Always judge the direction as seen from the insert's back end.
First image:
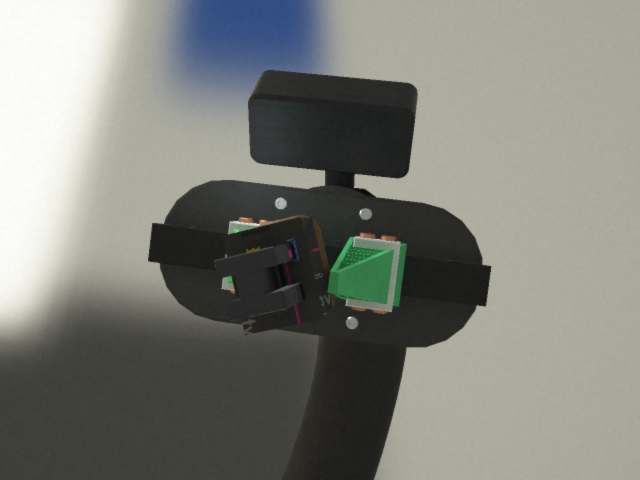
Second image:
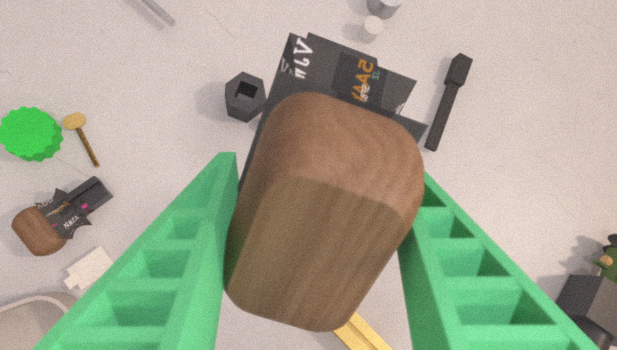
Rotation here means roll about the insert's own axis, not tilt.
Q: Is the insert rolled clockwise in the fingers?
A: Yes
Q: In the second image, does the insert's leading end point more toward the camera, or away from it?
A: Away
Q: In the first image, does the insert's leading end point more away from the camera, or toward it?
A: Toward
